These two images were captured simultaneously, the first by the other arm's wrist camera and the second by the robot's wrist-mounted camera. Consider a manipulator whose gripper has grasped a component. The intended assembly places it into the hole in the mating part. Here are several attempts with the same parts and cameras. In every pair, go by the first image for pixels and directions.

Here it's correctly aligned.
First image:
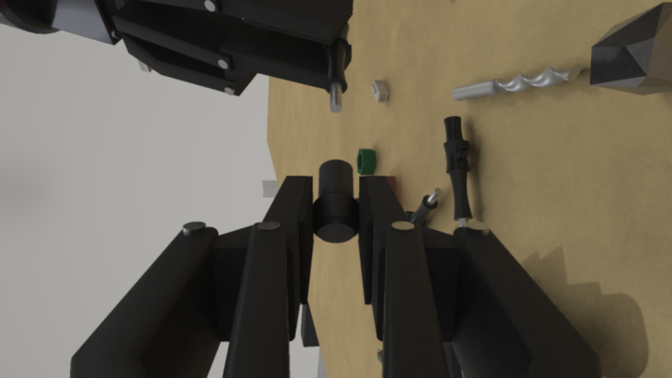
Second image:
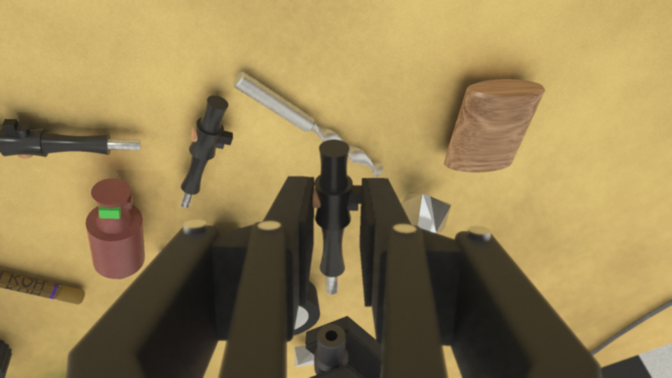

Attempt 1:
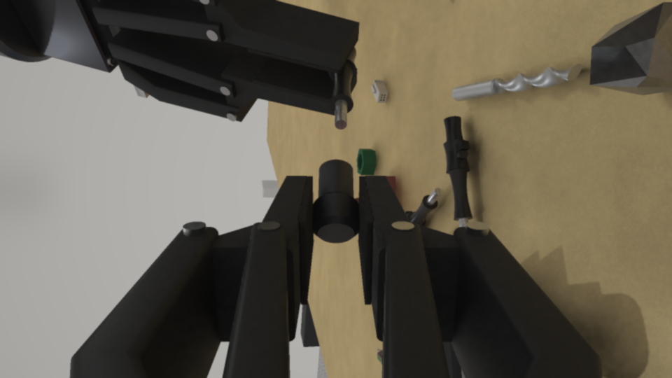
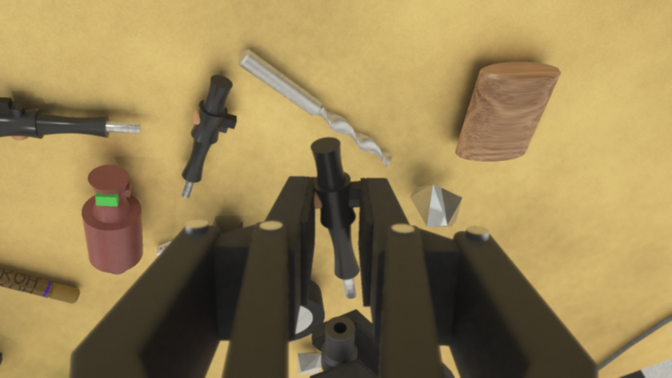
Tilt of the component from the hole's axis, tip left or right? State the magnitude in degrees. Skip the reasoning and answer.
left, 1.4°

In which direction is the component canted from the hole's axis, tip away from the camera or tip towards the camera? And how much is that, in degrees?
towards, 8.6°
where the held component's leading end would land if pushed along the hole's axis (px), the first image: (341, 162)
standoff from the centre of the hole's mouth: 16.6 mm

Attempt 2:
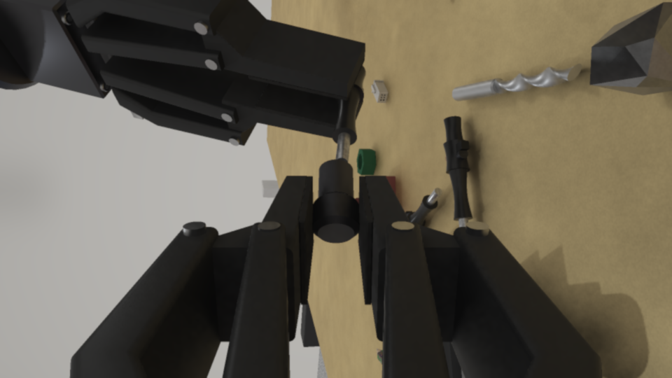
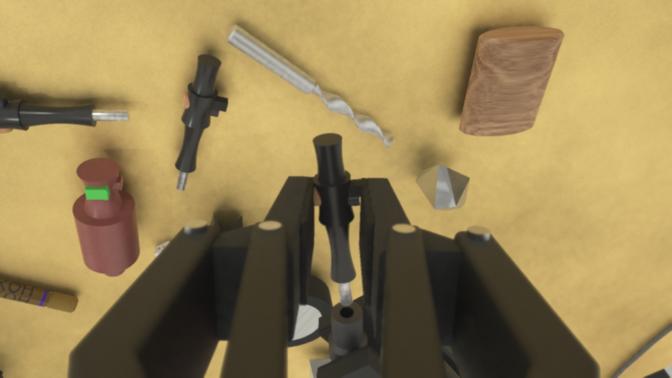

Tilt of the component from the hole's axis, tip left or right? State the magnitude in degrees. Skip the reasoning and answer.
left, 5.0°

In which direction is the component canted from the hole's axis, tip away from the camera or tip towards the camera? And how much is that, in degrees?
towards, 3.4°
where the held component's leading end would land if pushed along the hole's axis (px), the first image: (341, 169)
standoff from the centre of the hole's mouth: 3.1 mm

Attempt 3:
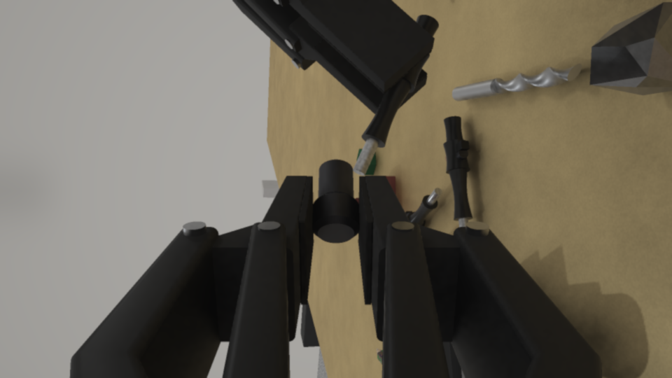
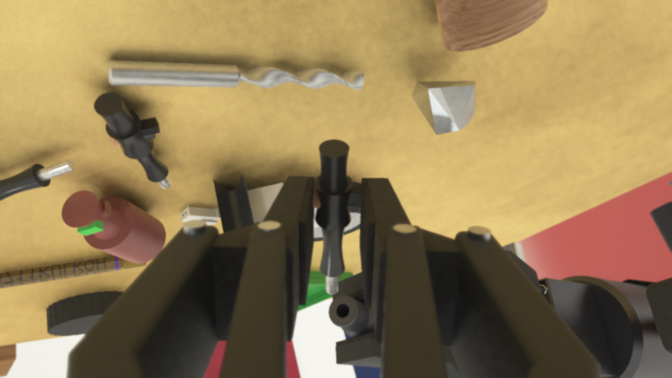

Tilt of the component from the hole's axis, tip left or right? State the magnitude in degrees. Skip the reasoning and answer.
left, 25.1°

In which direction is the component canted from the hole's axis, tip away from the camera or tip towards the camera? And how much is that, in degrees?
away, 22.9°
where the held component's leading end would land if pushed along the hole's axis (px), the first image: (358, 175)
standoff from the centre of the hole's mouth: 1.3 mm

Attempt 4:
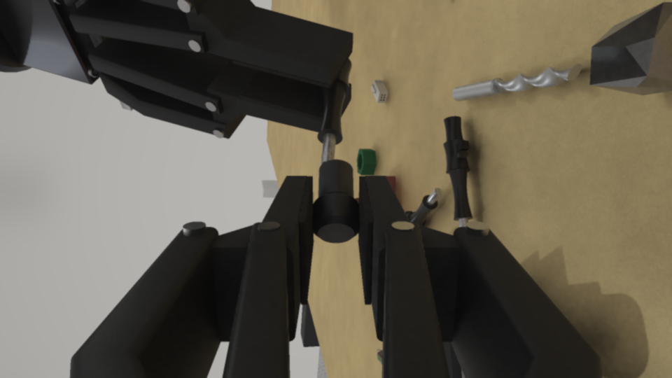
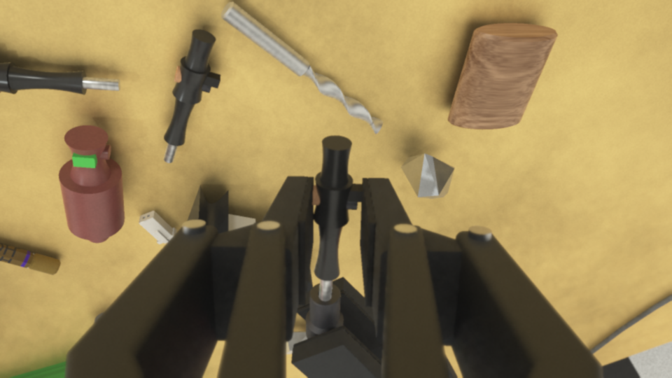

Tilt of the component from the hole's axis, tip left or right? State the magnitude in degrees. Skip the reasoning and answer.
left, 4.0°

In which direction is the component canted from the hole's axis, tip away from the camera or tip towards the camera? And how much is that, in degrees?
away, 2.2°
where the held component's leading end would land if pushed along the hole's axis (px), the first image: (327, 169)
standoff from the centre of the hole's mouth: 1.9 mm
